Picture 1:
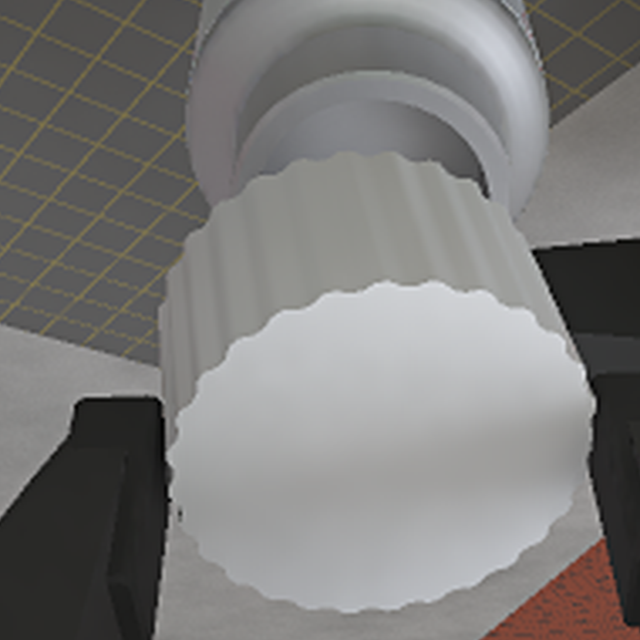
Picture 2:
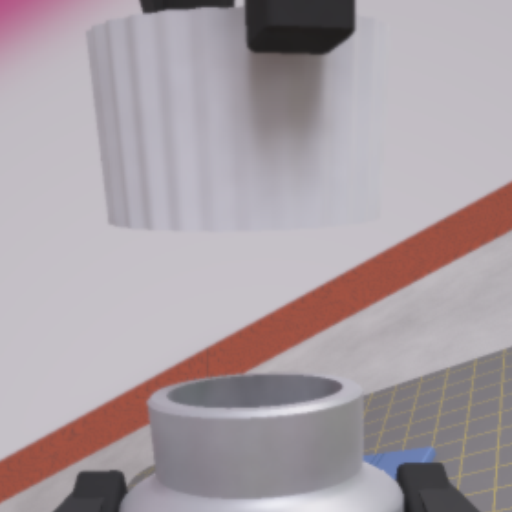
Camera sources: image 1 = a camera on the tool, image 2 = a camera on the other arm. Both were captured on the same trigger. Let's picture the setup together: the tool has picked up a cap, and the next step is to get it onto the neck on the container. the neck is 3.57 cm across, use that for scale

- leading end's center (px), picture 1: (353, 326)
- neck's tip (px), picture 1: (373, 210)
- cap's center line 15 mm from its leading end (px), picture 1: (374, 412)
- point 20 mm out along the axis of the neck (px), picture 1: (379, 300)
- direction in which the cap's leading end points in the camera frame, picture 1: [-0.19, -0.68, 0.71]
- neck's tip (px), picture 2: (254, 389)
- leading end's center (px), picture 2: (244, 218)
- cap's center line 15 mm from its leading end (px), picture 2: (241, 105)
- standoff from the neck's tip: 26.1 mm
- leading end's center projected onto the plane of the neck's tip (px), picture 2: (254, 386)
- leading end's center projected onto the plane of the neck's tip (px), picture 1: (349, 205)
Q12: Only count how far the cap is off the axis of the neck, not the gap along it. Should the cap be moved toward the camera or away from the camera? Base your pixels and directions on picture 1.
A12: away from the camera
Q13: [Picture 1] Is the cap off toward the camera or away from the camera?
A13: toward the camera
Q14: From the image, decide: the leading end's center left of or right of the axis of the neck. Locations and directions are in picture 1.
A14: left
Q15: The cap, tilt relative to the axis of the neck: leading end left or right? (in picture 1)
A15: left
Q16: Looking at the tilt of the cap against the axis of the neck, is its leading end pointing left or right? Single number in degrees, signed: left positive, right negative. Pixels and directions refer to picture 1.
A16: +7
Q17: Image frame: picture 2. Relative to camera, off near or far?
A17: Far
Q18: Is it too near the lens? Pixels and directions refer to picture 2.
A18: No
